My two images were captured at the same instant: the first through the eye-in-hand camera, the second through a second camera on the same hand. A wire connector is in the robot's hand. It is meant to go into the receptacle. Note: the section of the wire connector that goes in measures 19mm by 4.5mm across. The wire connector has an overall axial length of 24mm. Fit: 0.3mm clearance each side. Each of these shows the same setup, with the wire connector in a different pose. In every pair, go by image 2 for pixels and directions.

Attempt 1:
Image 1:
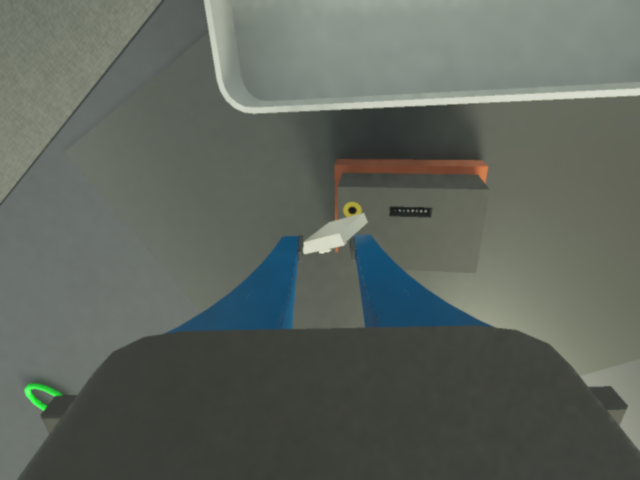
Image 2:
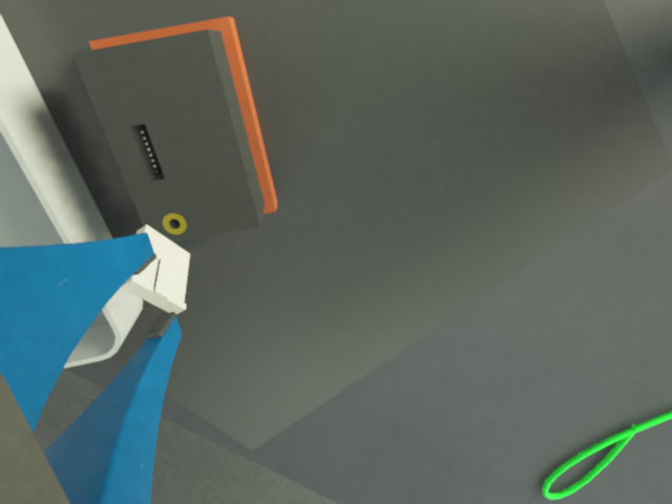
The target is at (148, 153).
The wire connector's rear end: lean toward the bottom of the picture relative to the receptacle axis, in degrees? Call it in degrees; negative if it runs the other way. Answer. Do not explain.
21
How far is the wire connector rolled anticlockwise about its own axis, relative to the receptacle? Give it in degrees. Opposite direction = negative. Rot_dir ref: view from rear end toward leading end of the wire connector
24
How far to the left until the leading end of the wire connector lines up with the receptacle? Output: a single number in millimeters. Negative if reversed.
4
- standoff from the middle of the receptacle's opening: 14 mm

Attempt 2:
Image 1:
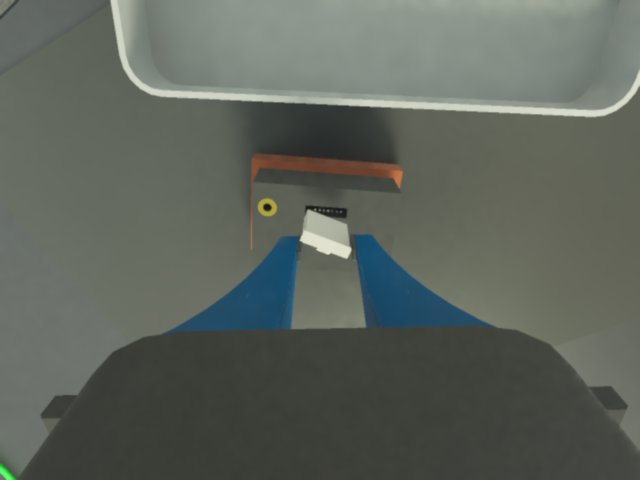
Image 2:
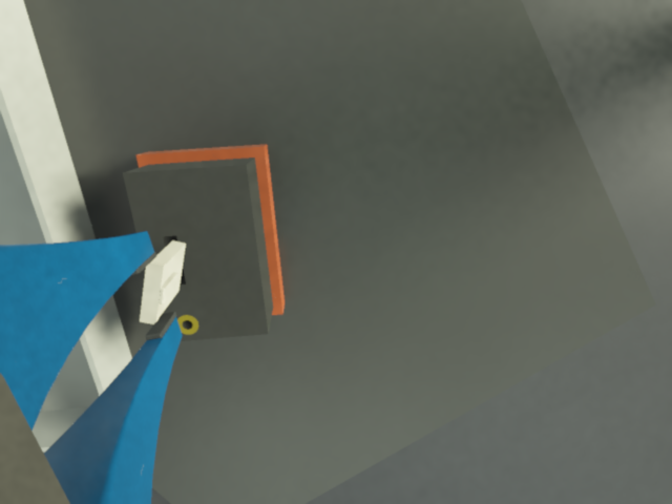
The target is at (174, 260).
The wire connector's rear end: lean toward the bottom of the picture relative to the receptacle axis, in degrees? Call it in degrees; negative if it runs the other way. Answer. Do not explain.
0
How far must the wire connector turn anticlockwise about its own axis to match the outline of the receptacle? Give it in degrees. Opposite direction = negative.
18
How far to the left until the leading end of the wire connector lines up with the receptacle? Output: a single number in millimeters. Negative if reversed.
2
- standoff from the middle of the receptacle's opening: 6 mm

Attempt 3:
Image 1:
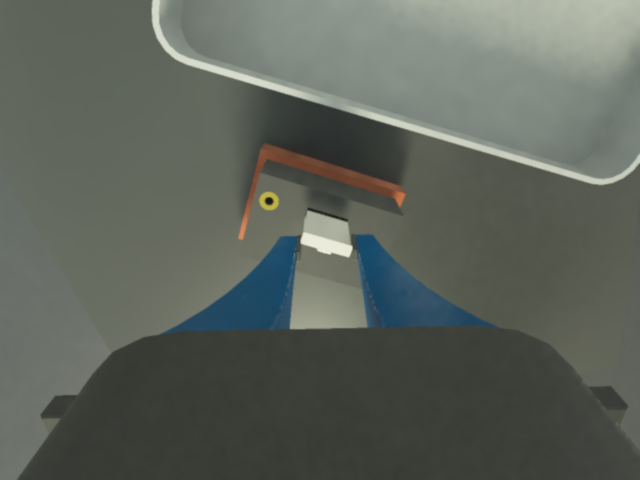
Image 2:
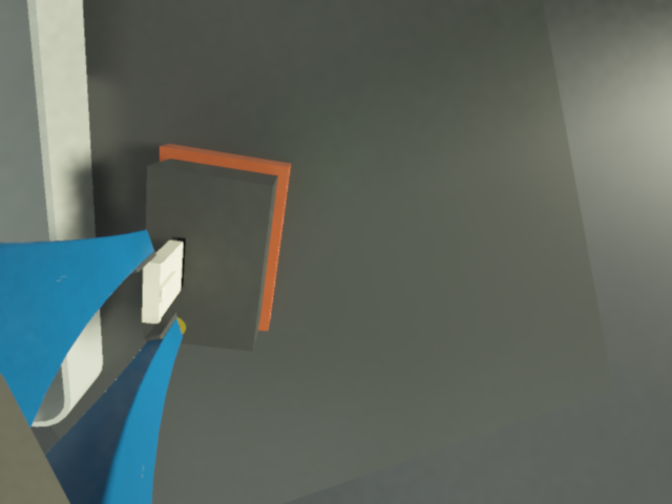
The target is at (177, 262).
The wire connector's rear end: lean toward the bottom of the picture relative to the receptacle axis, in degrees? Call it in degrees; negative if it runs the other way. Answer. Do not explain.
0
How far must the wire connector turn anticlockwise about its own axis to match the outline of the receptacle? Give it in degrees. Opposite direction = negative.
0
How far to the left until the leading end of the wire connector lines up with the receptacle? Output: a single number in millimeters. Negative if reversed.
0
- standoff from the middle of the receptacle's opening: 3 mm

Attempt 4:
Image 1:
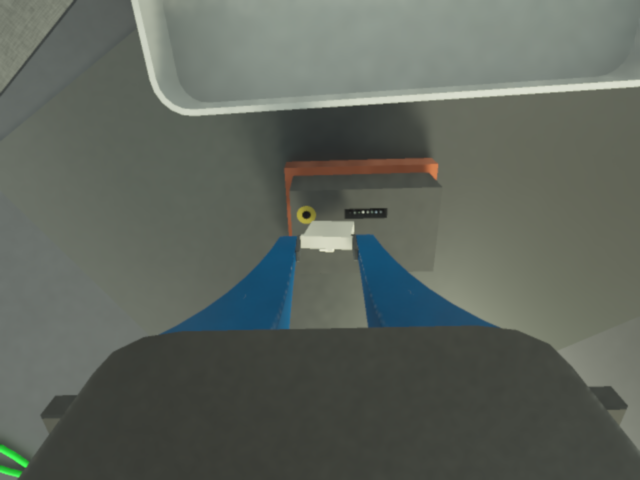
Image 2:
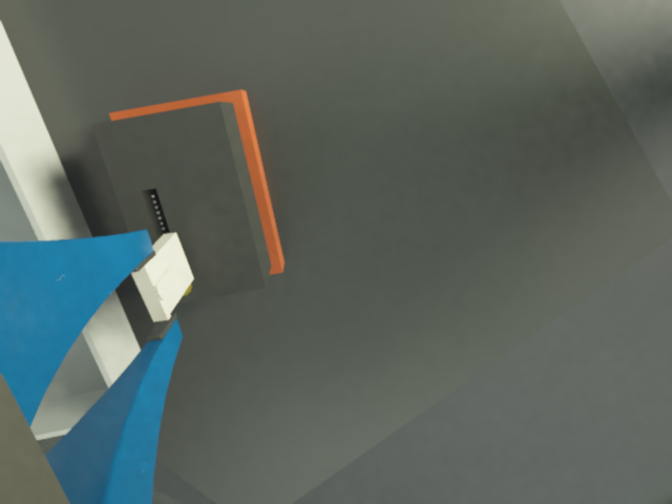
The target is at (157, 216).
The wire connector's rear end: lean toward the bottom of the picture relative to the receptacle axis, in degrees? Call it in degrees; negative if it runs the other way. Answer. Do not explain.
9
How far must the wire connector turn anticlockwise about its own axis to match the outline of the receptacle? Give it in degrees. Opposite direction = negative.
0
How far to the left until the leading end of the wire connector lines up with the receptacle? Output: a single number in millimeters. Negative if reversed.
7
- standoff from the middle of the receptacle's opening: 3 mm

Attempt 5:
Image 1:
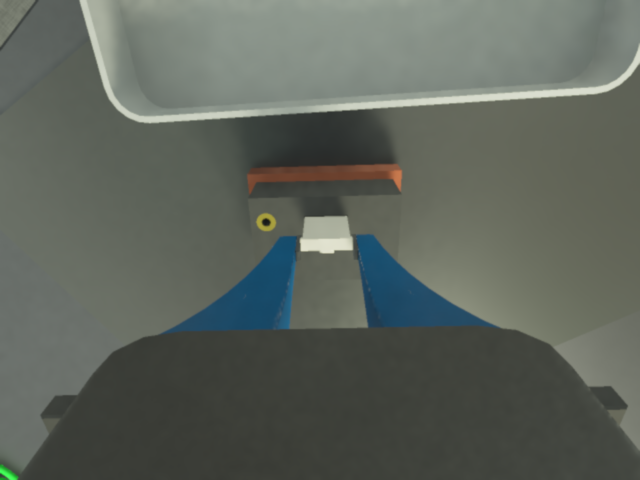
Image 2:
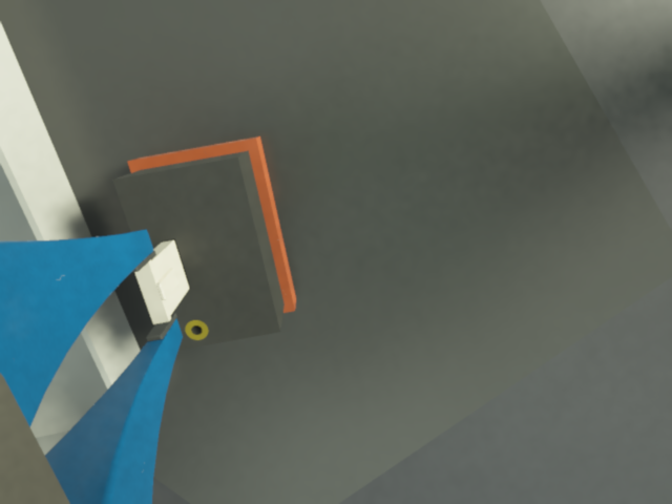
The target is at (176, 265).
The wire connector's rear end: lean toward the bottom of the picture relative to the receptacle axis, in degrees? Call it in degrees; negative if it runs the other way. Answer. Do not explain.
0
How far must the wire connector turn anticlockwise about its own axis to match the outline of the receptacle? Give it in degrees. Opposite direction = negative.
0
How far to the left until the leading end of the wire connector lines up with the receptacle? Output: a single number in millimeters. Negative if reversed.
0
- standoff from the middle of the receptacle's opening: 0 mm

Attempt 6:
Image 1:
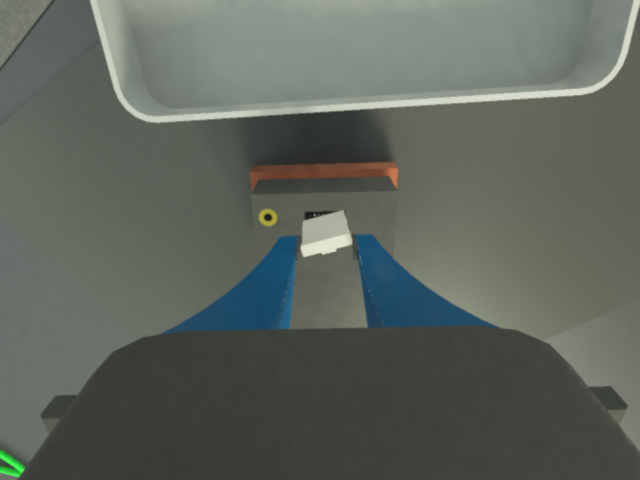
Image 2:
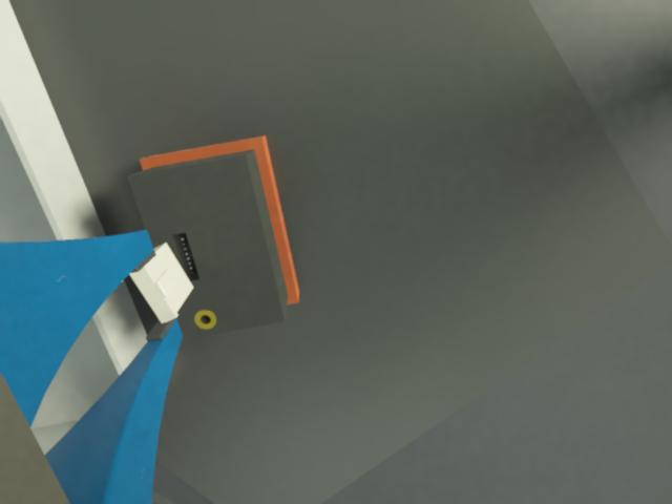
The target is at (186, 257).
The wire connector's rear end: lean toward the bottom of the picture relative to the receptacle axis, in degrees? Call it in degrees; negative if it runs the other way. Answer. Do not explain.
-2
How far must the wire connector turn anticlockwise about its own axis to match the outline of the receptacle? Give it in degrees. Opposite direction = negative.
-14
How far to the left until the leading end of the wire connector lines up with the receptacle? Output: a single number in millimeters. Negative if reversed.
-2
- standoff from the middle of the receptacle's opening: 9 mm
